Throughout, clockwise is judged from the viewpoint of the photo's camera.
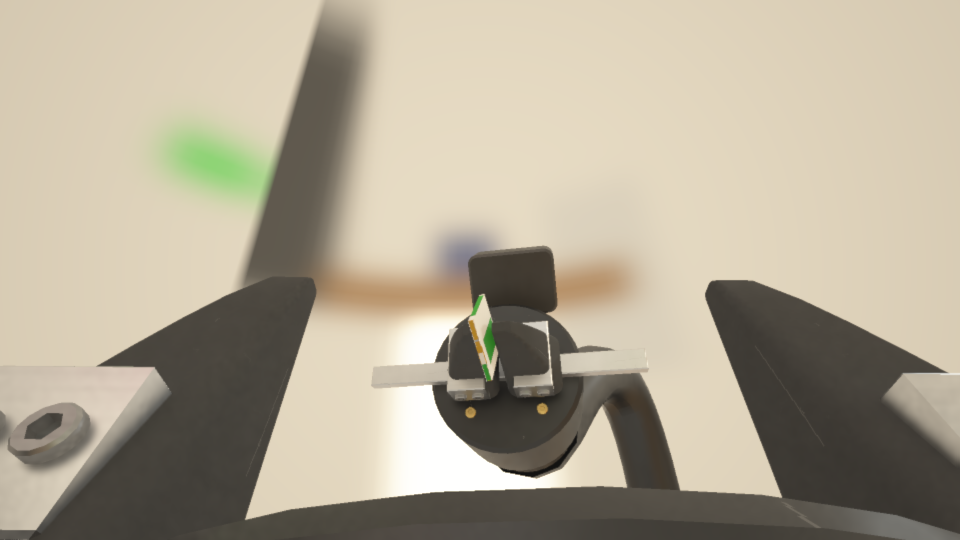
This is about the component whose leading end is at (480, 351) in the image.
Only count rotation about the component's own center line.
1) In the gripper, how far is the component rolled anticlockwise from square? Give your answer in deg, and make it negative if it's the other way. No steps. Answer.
9
